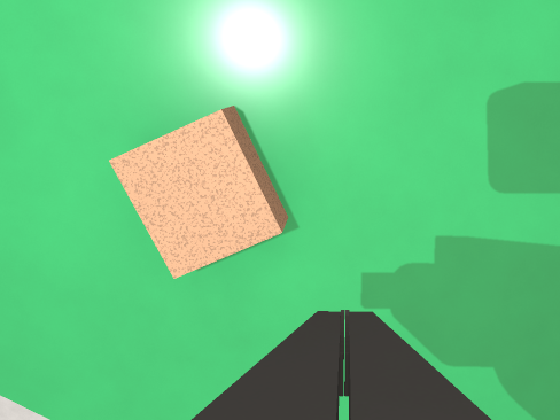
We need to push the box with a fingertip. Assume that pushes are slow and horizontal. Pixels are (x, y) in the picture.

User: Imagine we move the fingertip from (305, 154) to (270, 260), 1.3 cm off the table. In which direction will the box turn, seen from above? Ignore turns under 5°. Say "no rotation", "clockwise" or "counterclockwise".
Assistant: clockwise

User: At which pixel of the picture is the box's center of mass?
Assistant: (204, 190)

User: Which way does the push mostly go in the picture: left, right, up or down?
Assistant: down
